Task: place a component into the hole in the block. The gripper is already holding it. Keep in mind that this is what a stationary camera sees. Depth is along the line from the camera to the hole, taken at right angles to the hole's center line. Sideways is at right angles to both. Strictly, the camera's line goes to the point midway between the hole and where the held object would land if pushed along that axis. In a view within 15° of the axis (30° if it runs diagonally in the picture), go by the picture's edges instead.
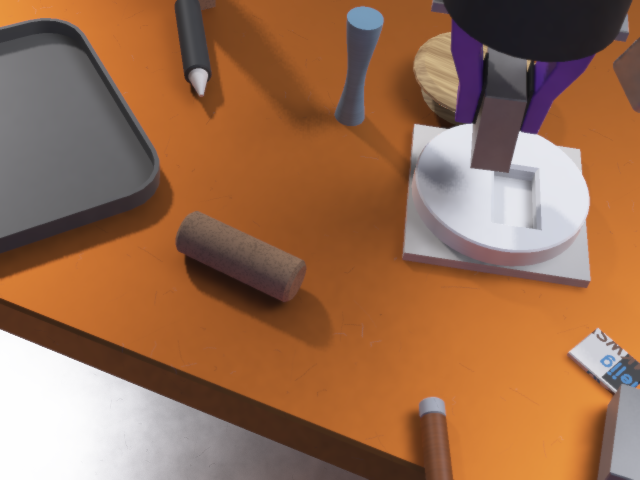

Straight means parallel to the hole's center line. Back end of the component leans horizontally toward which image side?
Left
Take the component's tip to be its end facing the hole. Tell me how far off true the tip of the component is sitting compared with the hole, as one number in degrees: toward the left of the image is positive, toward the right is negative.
-4°
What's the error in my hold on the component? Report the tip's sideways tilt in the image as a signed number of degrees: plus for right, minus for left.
4°
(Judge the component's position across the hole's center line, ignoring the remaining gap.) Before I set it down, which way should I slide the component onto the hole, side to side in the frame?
Right
